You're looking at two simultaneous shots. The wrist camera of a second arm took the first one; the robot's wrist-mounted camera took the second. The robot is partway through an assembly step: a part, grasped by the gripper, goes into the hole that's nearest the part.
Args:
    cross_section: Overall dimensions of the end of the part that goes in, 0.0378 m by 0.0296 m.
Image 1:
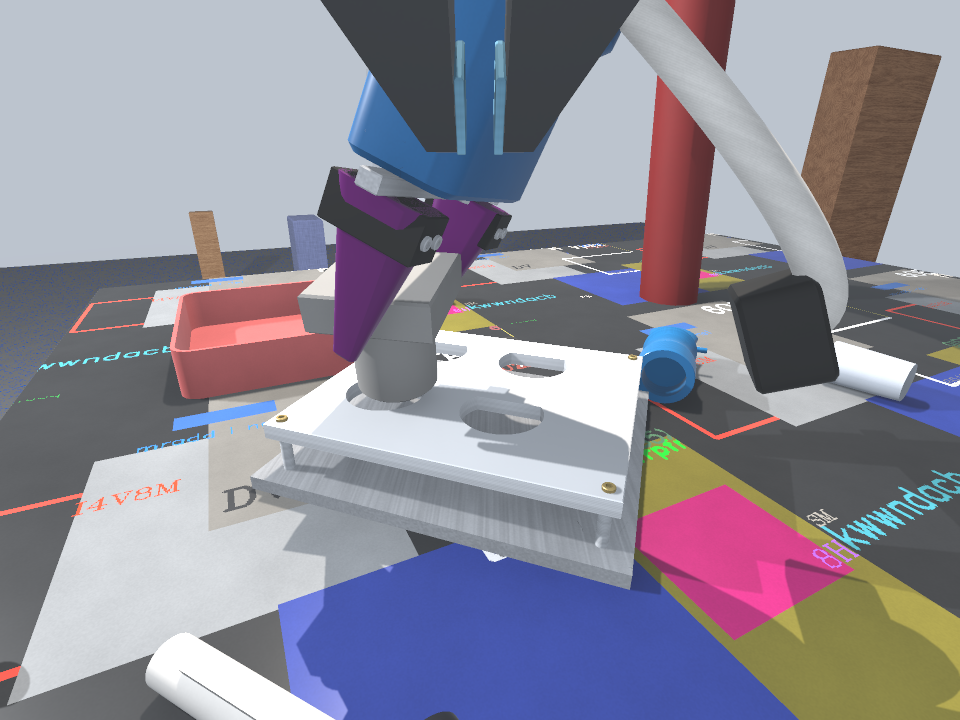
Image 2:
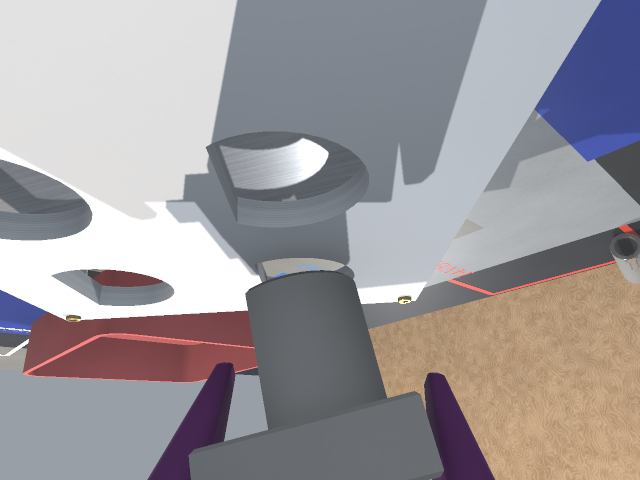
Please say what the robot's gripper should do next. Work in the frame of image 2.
Tilt the part's back end 10 degrees left and 3 degrees farther from the camera, pivoting on its leading end. Turn it 9 degrees clockwise, as seen from its back end. Shift the part 0.5 mm right and 7.2 mm farther from the camera. Then slide it straight in.
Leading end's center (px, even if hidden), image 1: (398, 379)
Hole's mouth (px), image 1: (385, 391)
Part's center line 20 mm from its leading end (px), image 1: (394, 344)
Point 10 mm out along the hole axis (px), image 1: (384, 373)
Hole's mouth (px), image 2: (295, 279)
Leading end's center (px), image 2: (294, 295)
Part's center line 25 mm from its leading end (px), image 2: (312, 377)
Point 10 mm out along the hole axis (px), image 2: (296, 309)
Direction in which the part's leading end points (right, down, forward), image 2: [-0.23, -0.88, 0.41]
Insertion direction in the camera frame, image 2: [-0.06, -0.92, 0.38]
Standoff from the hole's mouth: 7.6 mm
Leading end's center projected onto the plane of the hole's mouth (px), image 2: (293, 272)
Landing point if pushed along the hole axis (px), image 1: (399, 393)
